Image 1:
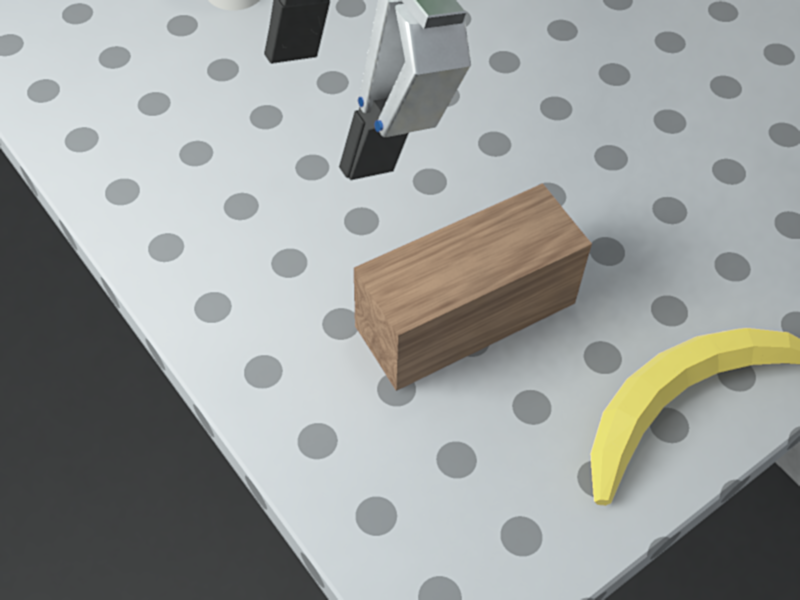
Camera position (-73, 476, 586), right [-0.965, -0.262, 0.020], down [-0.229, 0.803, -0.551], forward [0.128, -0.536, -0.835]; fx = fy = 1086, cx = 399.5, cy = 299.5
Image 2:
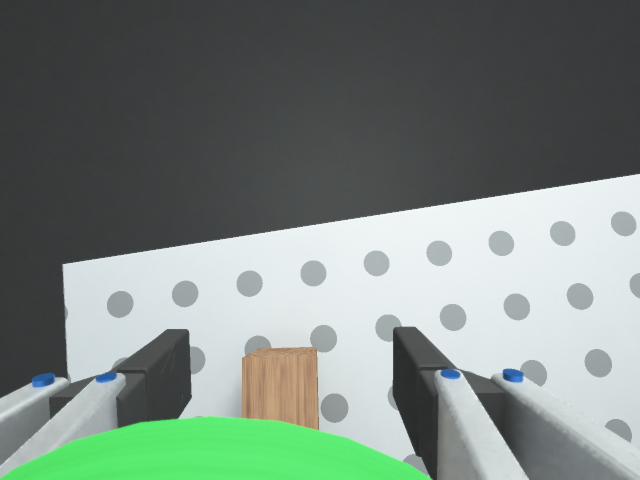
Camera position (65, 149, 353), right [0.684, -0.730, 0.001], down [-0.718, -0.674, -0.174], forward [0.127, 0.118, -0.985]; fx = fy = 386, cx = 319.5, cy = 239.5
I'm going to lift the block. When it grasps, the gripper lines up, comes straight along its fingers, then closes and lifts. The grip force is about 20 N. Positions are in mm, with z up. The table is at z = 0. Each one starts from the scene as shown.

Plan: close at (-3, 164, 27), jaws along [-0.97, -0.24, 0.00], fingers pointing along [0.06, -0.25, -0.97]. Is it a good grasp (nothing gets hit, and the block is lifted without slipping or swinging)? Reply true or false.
false

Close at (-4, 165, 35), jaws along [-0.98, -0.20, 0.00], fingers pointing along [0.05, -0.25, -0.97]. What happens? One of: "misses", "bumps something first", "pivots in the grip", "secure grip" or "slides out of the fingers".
slides out of the fingers

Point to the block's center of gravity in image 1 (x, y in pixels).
(469, 286)

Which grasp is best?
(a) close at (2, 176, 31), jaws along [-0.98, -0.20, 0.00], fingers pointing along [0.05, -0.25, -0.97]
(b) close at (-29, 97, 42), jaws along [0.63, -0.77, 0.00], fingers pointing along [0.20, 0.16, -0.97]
(b)

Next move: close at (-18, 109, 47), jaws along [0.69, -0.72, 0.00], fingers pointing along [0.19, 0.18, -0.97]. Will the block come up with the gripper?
Yes.

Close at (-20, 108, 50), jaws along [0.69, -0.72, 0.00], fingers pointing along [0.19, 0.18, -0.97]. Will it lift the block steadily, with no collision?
Yes

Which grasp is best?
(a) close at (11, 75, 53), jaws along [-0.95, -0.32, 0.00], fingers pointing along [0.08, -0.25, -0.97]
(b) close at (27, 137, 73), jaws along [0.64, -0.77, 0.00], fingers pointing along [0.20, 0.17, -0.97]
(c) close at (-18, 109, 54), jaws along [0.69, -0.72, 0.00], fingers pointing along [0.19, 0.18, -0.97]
(c)

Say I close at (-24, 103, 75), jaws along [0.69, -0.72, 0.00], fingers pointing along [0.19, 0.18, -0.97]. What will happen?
The fingers miss it, and close on air.

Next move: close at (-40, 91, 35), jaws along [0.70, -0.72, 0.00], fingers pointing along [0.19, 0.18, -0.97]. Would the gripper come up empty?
No

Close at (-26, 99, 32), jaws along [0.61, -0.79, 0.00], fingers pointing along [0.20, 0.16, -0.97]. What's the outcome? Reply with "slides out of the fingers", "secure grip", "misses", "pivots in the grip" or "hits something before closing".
secure grip
